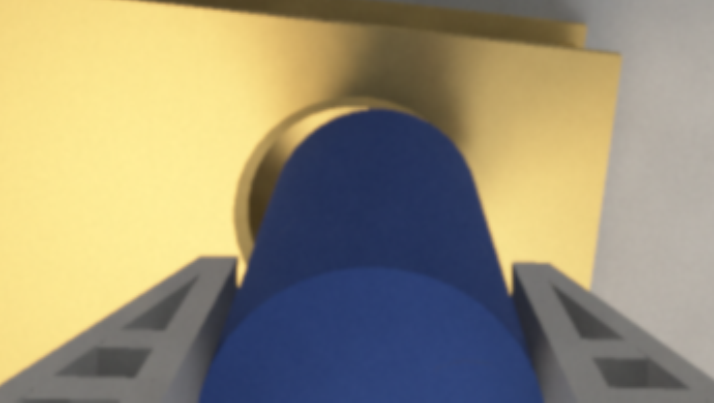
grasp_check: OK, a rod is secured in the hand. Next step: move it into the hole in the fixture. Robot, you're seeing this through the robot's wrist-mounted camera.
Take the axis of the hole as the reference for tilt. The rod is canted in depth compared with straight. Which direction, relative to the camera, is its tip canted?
Away from the camera

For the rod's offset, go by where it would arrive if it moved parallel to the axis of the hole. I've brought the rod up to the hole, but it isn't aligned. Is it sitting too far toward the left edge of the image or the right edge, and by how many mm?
The right edge, 3.3 mm

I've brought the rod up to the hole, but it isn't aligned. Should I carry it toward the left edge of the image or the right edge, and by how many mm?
The left edge, 3.3 mm

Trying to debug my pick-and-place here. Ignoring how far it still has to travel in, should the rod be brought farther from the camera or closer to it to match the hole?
Farther

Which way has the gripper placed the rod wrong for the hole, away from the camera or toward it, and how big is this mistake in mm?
Toward the camera, 4.9 mm.

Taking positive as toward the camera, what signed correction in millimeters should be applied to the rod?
-4.9 mm
